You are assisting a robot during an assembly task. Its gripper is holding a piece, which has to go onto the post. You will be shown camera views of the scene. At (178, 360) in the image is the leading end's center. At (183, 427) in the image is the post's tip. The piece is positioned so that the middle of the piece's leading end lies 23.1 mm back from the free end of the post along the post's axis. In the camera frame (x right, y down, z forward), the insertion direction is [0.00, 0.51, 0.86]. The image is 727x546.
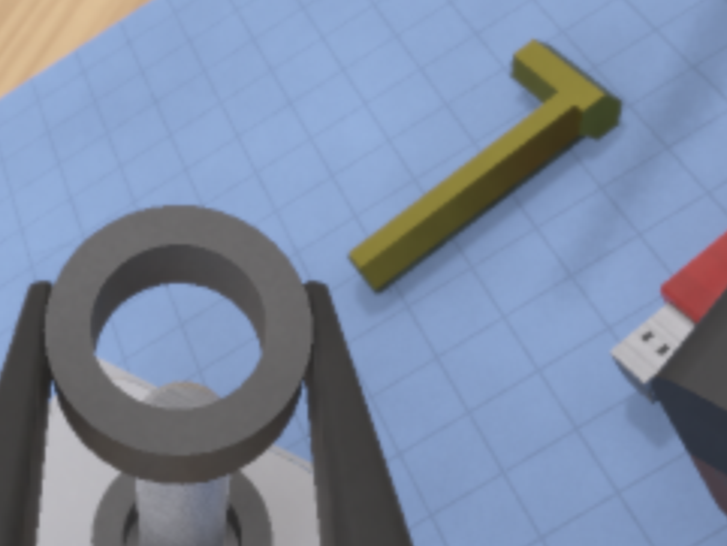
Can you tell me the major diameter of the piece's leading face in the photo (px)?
253
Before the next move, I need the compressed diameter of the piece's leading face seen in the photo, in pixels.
238
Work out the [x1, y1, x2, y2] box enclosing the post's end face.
[141, 387, 225, 468]
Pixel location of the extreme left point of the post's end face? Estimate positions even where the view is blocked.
(141, 426)
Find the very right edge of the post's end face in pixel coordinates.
(225, 427)
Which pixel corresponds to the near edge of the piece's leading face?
(177, 485)
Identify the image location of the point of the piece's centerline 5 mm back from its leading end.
(178, 342)
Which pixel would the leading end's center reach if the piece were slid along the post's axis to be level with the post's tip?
(178, 431)
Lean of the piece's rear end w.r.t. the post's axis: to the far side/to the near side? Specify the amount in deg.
0°
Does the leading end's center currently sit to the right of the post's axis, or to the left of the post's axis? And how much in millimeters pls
1 mm left
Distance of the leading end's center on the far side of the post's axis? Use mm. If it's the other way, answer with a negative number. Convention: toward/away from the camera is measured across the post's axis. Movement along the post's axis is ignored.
-1
